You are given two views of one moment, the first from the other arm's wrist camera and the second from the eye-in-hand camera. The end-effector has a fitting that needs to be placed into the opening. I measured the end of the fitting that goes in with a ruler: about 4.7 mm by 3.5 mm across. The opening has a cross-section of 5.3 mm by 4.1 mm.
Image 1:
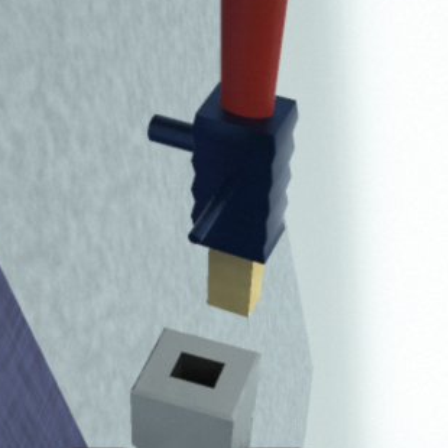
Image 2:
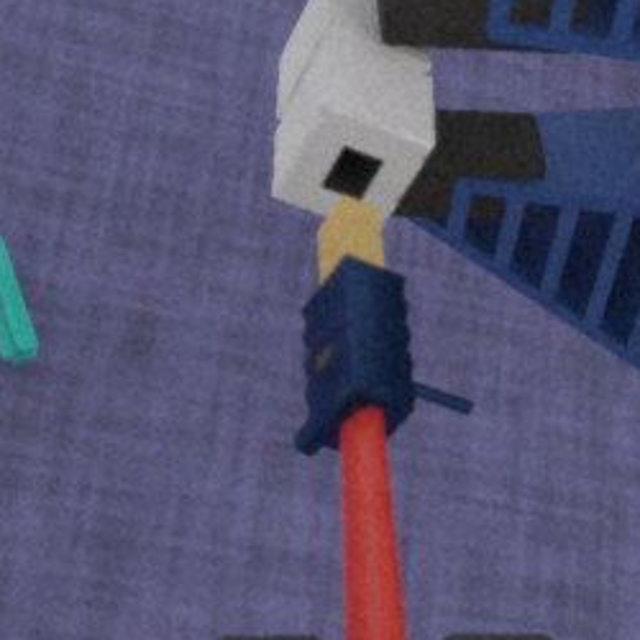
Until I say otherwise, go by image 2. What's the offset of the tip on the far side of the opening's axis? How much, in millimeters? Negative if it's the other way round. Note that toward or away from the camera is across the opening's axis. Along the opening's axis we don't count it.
-3.5
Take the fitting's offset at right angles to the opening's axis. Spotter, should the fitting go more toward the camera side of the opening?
No
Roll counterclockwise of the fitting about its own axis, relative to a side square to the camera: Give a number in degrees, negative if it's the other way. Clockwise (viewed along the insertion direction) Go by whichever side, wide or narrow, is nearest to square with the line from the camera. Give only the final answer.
-32
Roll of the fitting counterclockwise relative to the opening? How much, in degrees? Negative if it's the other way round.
-5
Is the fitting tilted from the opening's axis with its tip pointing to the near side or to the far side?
Near side
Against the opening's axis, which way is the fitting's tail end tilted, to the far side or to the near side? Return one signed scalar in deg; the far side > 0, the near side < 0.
2
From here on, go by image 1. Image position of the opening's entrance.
(197, 369)
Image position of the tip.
(233, 300)
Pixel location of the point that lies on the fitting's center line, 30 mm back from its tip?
(251, 30)
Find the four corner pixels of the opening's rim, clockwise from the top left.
(181, 351), (225, 363), (214, 389), (169, 376)
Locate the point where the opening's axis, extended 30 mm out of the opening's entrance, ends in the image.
(209, 137)
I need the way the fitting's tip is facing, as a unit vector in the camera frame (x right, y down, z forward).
[0.00, 0.62, 0.78]
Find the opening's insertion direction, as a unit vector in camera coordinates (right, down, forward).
[-0.03, 0.66, 0.75]
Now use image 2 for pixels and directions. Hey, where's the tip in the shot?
(348, 218)
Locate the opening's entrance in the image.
(352, 173)
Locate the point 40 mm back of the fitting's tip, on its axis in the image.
(373, 608)
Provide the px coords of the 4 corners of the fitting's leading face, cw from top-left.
(344, 193), (379, 207), (352, 243), (317, 229)
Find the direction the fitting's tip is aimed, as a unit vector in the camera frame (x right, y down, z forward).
[-0.06, -0.81, 0.59]
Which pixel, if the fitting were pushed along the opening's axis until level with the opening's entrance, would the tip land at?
(349, 143)
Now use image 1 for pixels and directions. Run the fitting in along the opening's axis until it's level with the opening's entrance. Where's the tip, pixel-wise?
(227, 366)
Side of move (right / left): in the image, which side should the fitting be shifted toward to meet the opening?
Left
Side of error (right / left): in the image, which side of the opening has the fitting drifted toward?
Right
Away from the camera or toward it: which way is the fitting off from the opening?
away
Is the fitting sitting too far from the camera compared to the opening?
Yes
